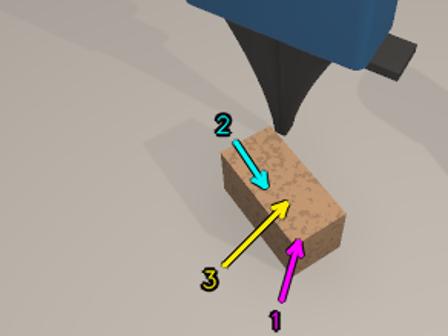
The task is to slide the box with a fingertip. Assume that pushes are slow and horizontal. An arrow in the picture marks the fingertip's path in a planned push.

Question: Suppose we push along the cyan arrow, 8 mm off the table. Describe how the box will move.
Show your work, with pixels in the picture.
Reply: The push goes from (235, 142) to (265, 186).
In the picture, it goes mostly down.
The center of mass is at (280, 200). Projected to the push's height, it's at (280, 210).
The push's line passes through the center of mass.
Pushing down, through the center of mass, slides it with almost no turn.
Answer: It slides along with almost no turn.
